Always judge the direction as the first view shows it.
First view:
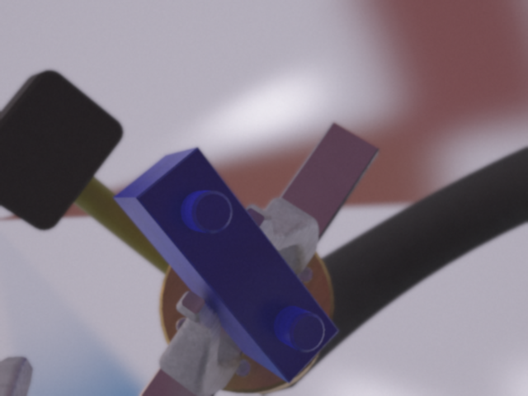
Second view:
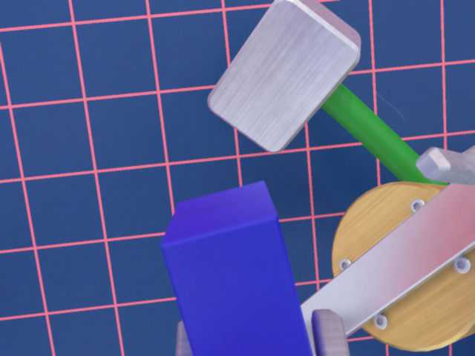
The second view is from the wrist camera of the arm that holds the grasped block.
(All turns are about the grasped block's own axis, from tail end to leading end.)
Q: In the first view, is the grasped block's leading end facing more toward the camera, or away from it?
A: Toward

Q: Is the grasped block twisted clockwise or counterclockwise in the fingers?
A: Clockwise

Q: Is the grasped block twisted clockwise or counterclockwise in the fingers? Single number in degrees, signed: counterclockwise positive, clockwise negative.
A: -13
